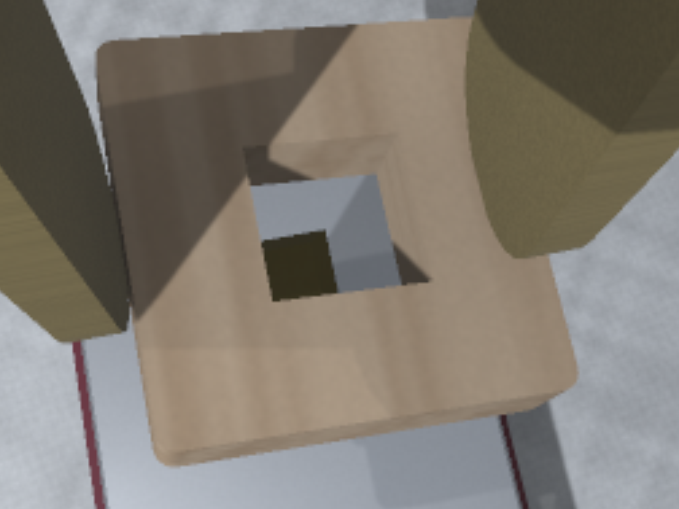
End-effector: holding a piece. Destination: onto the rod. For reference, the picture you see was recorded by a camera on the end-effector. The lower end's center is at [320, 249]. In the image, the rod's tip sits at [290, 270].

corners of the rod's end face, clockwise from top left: [260, 251], [310, 242], [320, 290], [270, 299]
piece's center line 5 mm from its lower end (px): [331, 226]
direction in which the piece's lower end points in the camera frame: [-0.17, 0.25, 0.95]
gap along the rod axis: 12.2 mm
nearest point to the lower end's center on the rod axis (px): [288, 223]
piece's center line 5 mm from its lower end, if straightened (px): [321, 227]
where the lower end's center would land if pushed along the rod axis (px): [318, 294]
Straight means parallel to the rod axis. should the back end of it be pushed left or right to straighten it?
left
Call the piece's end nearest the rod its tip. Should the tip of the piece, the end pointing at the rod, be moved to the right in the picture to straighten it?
Yes
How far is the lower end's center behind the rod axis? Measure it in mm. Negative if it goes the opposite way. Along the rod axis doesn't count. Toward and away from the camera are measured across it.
-2.5
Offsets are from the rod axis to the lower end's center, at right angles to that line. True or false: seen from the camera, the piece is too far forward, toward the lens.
True
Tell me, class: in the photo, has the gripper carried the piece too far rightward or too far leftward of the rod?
It has carried it too far rightward.
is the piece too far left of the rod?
no
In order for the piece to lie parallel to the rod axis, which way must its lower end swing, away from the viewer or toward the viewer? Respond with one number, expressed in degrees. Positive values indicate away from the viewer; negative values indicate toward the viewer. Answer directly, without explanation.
1
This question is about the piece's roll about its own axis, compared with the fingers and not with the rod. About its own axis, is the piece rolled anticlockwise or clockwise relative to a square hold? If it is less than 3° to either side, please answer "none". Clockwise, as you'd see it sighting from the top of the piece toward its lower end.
none
